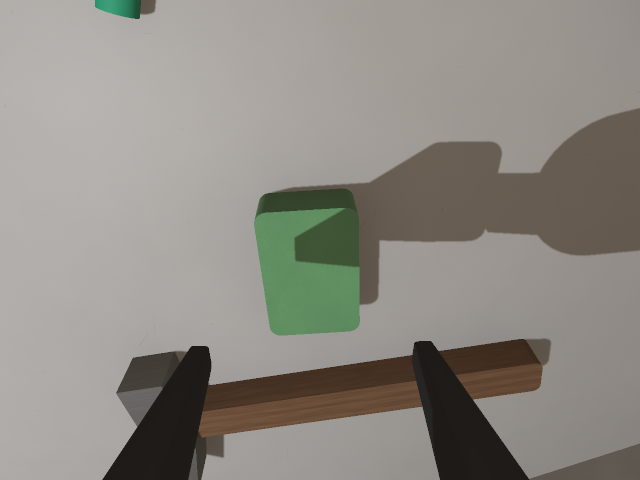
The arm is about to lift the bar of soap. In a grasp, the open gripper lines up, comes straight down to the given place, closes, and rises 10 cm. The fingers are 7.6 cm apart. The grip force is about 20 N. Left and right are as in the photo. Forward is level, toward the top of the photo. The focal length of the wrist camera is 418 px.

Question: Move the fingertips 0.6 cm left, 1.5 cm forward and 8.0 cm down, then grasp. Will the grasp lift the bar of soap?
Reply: Yes

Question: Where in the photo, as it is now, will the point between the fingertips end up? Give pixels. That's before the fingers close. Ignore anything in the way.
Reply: (298, 219)

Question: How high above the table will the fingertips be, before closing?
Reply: 0.6 cm

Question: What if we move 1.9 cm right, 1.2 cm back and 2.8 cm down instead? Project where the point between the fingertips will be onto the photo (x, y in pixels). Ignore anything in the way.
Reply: (354, 325)

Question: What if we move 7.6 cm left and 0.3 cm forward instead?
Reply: (106, 352)
